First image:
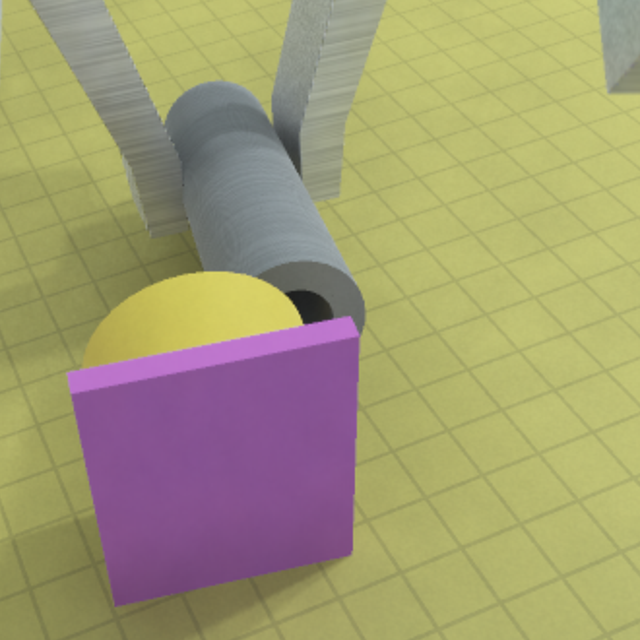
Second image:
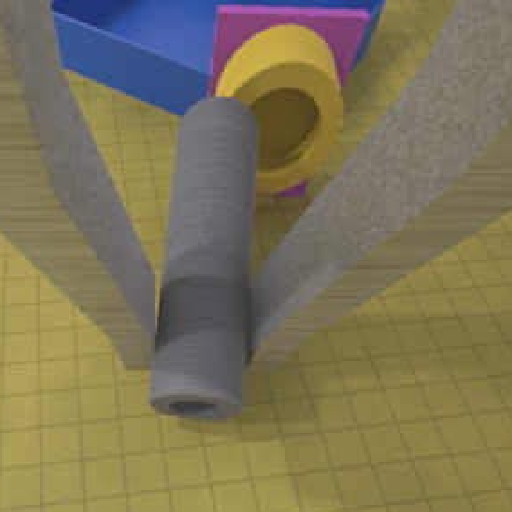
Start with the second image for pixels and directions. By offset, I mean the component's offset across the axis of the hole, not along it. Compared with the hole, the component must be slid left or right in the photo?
Right
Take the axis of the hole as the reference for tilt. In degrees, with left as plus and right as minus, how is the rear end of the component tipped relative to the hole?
+5°
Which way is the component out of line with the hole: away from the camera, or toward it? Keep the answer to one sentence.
It is out of line toward the camera.
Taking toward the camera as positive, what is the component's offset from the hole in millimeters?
5.9 mm
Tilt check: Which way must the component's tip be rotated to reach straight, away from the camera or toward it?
The tip must be rotated 10° away from the camera.
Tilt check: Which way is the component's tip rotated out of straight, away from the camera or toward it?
The tip is rotated 10° toward the camera.
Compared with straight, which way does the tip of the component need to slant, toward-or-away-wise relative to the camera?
Away from the camera
